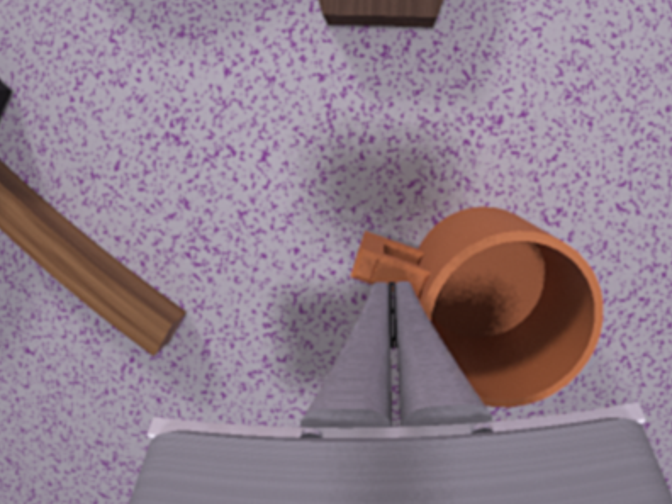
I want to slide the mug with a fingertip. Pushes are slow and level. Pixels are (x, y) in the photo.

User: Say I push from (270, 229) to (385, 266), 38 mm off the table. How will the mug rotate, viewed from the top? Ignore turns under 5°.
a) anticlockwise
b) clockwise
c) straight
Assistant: c
